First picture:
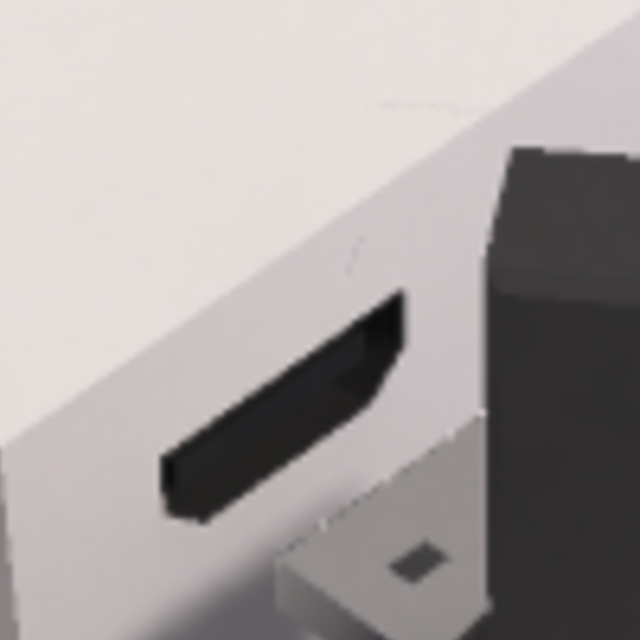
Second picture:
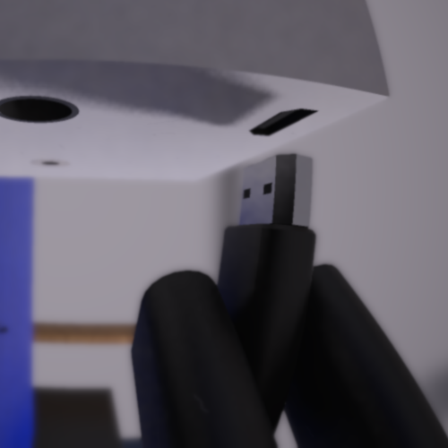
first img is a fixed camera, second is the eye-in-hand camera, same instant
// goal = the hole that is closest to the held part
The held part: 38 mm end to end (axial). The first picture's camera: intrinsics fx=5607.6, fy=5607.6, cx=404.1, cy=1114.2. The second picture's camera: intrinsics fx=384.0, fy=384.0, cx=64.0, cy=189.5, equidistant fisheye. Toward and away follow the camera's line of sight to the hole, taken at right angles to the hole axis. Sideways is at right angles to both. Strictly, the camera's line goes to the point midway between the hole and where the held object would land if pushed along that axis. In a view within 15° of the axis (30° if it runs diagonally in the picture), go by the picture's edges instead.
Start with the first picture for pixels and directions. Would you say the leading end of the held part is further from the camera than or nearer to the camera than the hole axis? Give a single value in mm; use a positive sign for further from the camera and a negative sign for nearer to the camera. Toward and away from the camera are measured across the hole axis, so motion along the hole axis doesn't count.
1.1
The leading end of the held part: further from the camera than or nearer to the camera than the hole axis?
further
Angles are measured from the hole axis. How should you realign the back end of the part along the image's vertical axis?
Tilt it up
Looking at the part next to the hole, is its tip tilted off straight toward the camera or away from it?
Its tip is tilted off toward the camera.
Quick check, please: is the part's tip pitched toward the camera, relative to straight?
Yes
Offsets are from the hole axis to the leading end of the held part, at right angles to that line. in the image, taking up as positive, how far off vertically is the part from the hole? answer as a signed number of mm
-1.1 mm
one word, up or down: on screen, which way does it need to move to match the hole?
up
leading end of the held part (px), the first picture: [390, 509]
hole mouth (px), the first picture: [286, 417]
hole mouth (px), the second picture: [277, 123]
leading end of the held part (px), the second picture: [272, 163]
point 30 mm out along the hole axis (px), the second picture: [277, 335]
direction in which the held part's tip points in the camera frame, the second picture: [0.15, -0.98, 0.11]
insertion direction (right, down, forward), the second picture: [0.03, -0.99, 0.11]
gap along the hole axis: 5.9 mm
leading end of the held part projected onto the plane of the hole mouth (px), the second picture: [269, 122]
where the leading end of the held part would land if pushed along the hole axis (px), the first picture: [286, 448]
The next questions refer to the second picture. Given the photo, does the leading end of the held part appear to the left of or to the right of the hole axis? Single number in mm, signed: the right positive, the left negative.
-1.3
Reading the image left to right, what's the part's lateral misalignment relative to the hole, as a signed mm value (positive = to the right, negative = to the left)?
-1.3 mm
